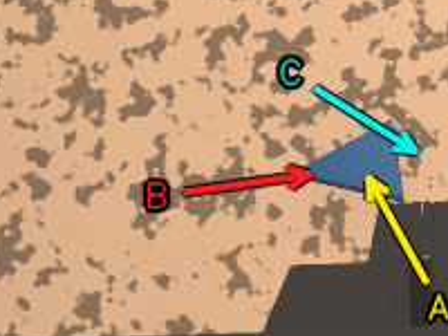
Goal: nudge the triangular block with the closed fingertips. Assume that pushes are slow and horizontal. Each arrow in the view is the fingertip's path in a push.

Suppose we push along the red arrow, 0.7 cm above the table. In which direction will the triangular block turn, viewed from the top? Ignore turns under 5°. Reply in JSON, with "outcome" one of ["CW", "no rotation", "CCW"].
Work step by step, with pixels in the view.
The push goes from (186, 192) to (308, 174).
In the view, it goes mostly right.
The center of mass is at (364, 166).
The push's line passes through the center of mass.
Pushing right, through the center of mass, slides it with almost no turn.
Answer: {"outcome": "no rotation"}
